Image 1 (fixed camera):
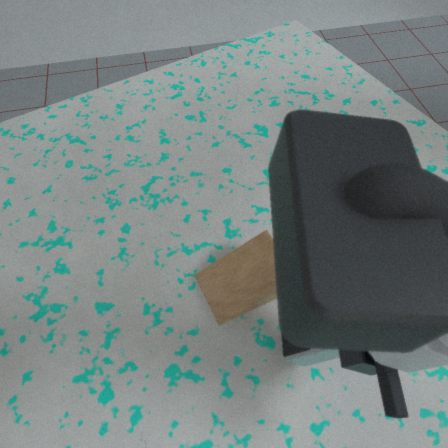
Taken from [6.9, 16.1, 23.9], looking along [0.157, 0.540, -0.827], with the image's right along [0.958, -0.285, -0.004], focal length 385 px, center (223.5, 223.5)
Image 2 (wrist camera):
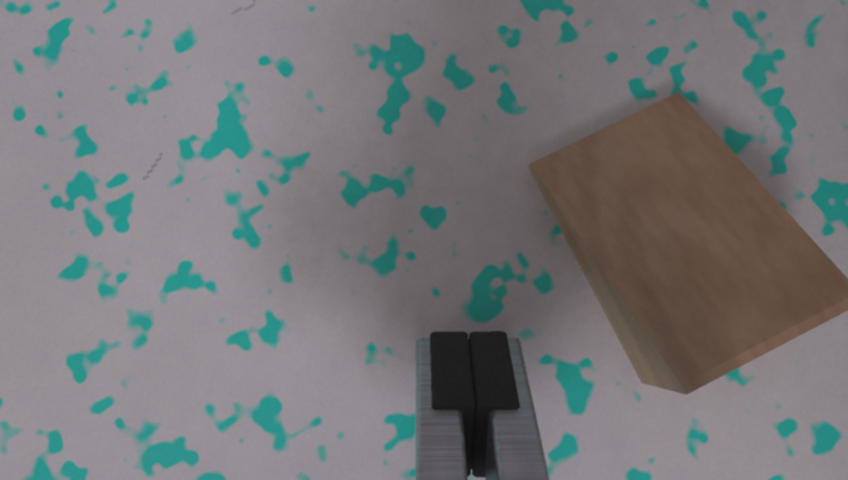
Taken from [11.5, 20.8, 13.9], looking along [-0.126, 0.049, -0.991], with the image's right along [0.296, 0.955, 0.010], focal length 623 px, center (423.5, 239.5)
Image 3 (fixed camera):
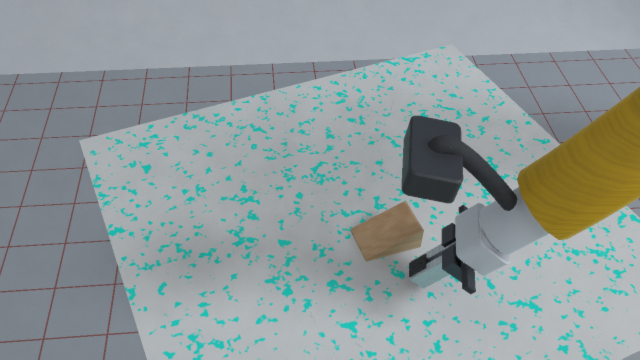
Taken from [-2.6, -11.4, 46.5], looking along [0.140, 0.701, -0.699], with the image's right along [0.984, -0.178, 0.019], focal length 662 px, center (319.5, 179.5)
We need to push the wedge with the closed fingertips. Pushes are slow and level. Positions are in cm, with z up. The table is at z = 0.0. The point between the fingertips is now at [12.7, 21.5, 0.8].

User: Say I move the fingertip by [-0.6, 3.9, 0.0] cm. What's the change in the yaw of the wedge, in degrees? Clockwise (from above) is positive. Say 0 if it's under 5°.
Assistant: 0

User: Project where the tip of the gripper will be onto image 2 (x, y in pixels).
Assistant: [634, 281]
